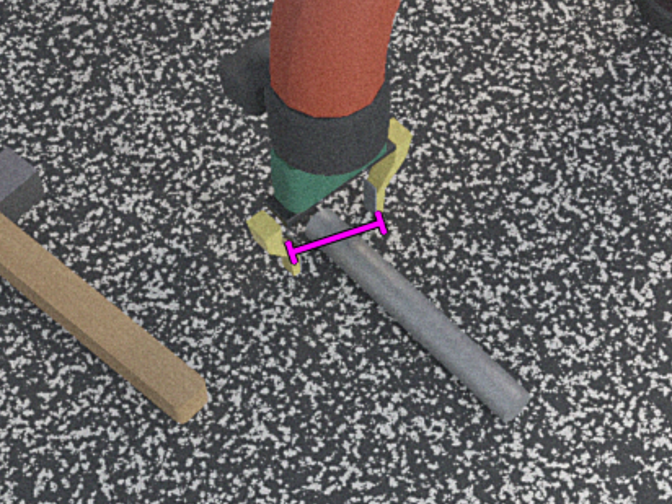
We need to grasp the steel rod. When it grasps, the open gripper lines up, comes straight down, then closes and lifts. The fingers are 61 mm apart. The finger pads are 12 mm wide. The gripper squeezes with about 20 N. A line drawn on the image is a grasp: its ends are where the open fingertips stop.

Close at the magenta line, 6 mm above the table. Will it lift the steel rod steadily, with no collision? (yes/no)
no
